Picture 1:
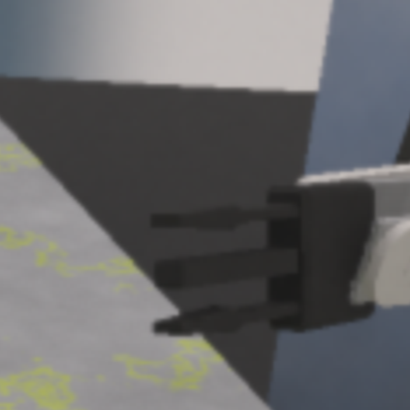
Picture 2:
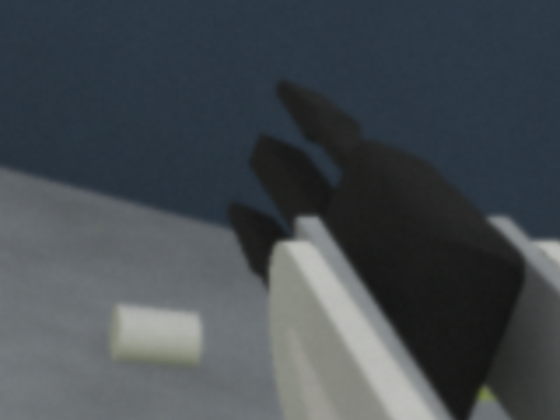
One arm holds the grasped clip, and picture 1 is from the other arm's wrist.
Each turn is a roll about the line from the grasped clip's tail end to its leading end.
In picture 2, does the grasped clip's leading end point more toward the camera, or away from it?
Away

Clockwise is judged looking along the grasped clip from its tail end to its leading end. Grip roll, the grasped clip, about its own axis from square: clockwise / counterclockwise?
Clockwise

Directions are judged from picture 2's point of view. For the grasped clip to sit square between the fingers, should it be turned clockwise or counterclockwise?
Counterclockwise

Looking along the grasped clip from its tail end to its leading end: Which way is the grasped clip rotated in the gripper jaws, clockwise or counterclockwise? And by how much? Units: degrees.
22° clockwise
